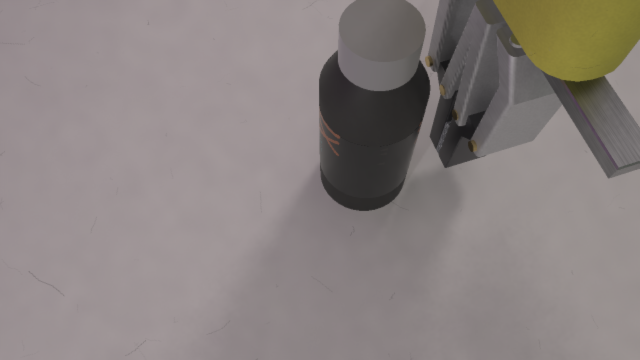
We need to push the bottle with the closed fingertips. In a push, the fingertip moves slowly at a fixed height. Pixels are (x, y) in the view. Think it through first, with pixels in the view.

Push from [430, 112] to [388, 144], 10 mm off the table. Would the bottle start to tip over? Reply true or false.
Center of mass: [369, 122]
The push is 10 mm up, and the edge of the base is 21 mm past the center of mass.
Tipping takes table friction over about 2.1, and most tables have less.
Answer: false
